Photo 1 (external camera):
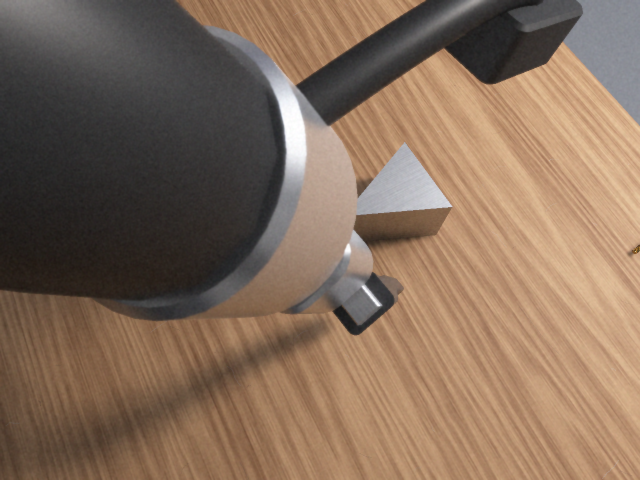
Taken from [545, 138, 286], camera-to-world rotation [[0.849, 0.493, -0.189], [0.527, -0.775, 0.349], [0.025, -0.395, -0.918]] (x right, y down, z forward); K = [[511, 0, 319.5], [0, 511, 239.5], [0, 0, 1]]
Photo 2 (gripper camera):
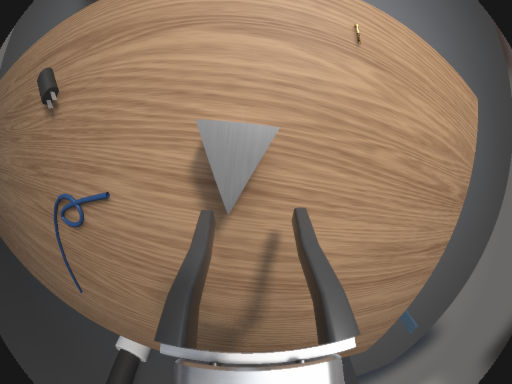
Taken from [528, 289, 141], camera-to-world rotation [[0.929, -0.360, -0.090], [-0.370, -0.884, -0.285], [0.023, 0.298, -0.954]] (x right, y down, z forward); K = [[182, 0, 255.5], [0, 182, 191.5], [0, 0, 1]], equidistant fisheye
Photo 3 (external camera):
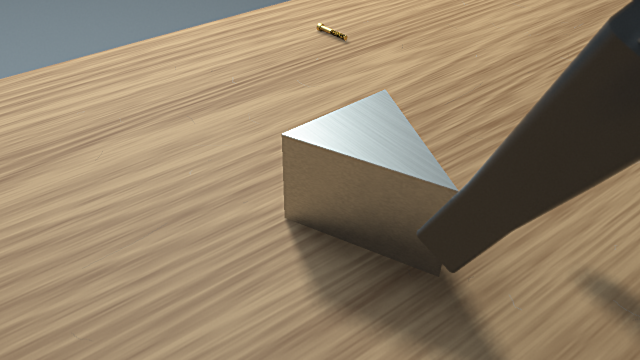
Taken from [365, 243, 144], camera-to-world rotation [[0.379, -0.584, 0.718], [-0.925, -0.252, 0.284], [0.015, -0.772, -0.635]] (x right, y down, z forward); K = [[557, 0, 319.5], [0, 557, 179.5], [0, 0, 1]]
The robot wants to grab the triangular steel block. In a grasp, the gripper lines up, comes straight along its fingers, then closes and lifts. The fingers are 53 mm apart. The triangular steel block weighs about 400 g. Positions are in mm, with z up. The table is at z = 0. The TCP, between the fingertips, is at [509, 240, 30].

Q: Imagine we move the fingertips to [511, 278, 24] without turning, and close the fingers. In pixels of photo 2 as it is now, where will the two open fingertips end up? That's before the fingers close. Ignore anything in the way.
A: [194, 164] and [274, 161]

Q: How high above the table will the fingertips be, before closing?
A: 24 mm

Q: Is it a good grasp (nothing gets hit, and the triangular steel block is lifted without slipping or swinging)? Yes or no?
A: Yes
